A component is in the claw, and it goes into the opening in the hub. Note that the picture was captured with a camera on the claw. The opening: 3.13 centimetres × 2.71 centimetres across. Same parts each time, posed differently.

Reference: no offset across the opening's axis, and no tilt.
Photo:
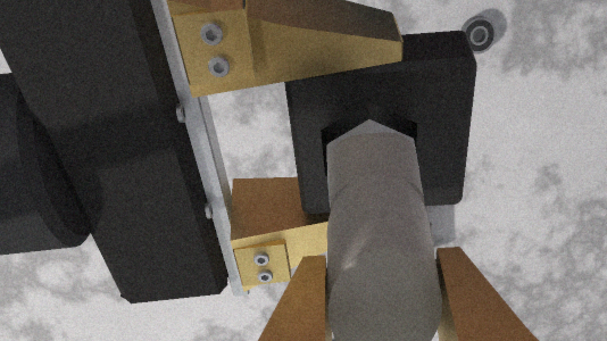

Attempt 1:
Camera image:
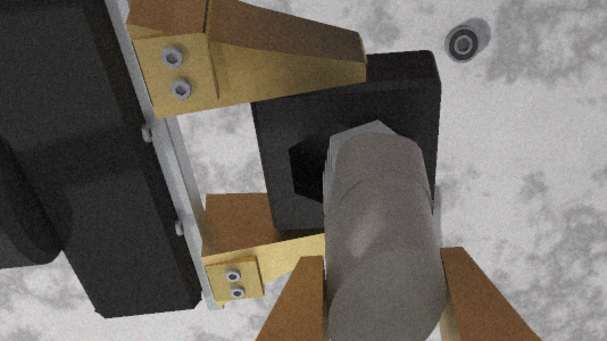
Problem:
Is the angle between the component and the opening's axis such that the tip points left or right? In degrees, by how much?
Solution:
Left, 1°
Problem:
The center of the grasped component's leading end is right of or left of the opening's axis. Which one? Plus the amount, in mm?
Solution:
Right, 8.7 mm
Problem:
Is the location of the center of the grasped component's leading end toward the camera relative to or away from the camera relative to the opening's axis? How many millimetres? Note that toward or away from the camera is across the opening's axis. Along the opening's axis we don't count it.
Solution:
Toward, 2.9 mm
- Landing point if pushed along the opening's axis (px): (367, 158)

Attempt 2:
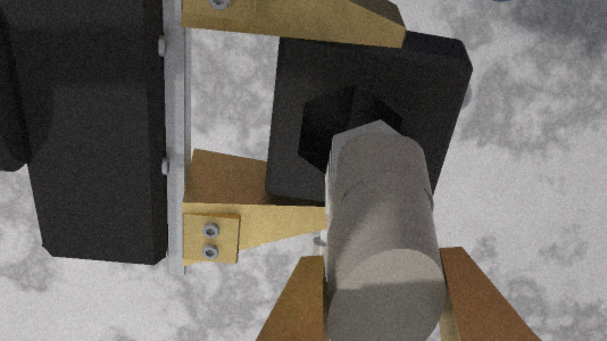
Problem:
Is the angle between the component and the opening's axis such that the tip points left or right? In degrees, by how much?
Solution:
Left, 1°
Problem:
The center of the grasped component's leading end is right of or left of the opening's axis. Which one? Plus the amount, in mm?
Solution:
Right, 5.8 mm
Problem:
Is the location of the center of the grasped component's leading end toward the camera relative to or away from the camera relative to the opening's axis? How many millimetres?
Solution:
Away, 6.7 mm
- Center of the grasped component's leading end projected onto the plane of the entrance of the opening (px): (370, 157)

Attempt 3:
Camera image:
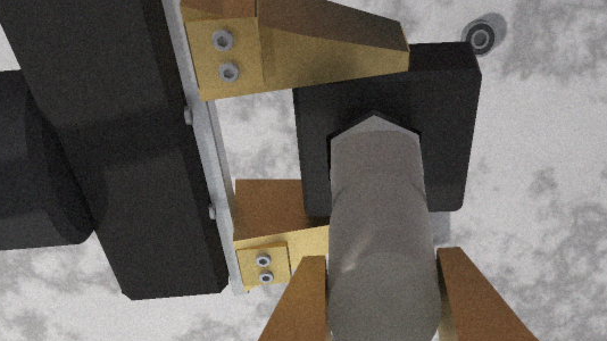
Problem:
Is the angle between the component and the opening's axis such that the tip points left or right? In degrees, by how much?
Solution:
Right, 1°
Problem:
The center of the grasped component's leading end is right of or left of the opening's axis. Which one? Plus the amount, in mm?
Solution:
Right, 0.4 mm
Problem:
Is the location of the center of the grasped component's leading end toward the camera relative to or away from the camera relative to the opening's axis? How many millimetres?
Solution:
Toward, 4.3 mm
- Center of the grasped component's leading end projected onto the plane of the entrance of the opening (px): (373, 144)

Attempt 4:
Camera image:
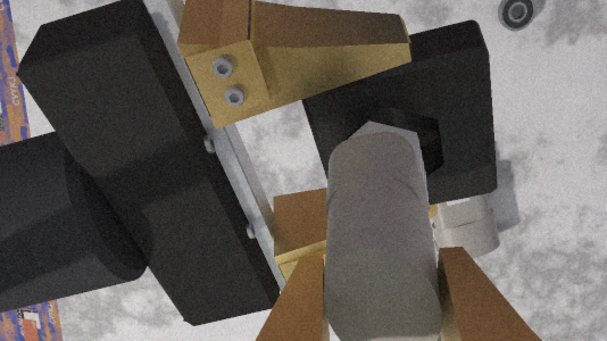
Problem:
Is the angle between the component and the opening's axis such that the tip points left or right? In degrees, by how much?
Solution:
Right, 2°
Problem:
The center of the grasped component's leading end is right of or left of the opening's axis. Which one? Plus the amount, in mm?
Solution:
Left, 4.6 mm
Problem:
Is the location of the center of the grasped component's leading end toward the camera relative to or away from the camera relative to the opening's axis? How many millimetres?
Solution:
Toward, 2.2 mm
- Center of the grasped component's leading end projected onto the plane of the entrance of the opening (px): (378, 148)

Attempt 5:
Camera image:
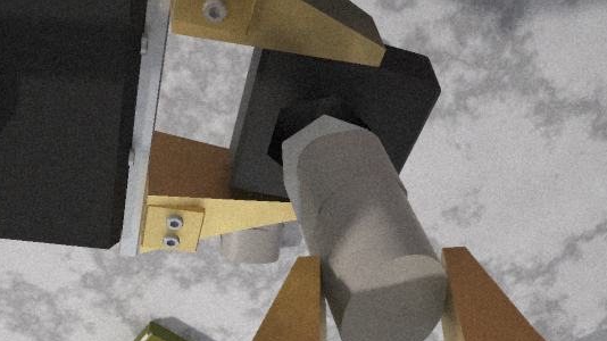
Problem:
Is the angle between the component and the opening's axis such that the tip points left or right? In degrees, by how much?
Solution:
Left, 10°
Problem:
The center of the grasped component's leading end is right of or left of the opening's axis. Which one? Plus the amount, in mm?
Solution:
Right, 0.8 mm
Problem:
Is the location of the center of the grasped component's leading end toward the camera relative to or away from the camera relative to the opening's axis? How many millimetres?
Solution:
Toward, 2.0 mm
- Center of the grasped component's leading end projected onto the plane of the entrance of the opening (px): (320, 135)

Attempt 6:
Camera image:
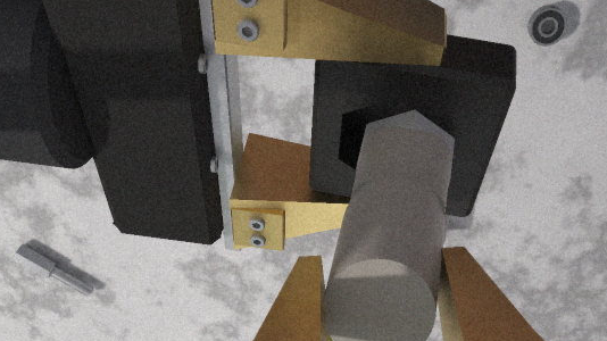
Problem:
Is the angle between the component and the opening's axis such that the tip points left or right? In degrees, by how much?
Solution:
0°
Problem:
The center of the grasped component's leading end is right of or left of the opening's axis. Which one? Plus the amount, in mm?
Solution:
Right, 5.5 mm
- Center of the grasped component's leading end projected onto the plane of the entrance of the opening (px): (407, 148)

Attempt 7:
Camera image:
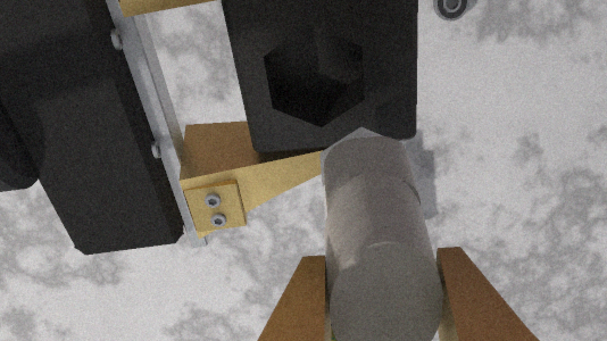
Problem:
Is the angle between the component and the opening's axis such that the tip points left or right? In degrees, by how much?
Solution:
Left, 2°
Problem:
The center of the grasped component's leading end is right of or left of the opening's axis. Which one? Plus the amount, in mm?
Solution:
Right, 11.8 mm
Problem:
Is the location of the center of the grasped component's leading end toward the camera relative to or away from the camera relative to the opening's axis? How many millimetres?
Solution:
Away, 19.7 mm
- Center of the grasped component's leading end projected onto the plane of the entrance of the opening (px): (359, 136)
